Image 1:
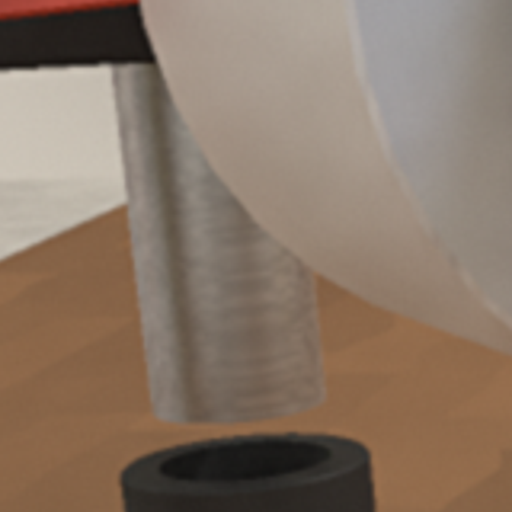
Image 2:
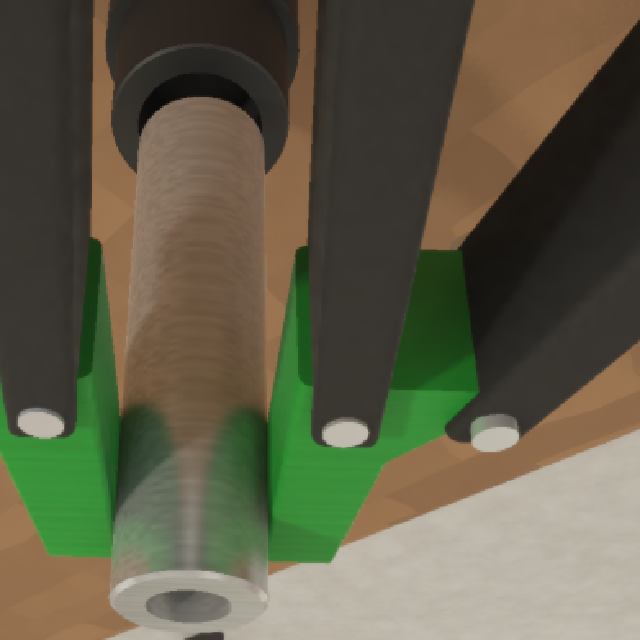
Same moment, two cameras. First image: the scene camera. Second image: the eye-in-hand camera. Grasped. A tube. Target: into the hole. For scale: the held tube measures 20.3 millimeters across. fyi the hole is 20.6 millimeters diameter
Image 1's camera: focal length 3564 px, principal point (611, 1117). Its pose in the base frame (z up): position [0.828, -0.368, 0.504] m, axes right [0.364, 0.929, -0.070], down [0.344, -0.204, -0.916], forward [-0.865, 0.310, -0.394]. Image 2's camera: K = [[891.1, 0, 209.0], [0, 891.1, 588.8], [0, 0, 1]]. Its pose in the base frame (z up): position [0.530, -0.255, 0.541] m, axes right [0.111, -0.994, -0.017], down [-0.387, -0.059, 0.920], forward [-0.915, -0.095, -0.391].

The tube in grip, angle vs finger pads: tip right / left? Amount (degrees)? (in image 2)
0°
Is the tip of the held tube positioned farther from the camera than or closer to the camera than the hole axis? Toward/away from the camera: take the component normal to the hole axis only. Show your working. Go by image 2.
Image 2: tip at (201, 152), hole at (200, 129)
Image 1: tip at (239, 404), hole at (245, 460)
Let g be the gap along the axis, d the offset away from image 2's camera, and s the offset to the right in image 2
s ≈ 0.4 mm
In image 2 it looks 3.3 mm out along the axis: 0.64 g + 0.77 d = 3.3
In image 1 it looks 6.4 mm out along the axis: 0.98 g + 0.2 d - 0.07 s = 6.4
Solving: g = 6.8 mm, d = -1.4 mm
=> closer
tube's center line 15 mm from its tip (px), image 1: (225, 274)
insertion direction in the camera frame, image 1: [0.07, 0.92, 0.39]
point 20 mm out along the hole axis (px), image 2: (197, 220)
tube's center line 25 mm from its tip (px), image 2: (198, 273)
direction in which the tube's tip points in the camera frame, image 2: [0.02, -0.92, 0.39]
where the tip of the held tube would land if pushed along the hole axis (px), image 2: (202, 122)
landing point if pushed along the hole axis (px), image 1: (246, 463)
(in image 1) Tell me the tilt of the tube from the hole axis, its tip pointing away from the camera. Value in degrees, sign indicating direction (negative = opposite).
0
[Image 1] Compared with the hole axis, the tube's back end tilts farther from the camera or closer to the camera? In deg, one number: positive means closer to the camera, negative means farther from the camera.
0
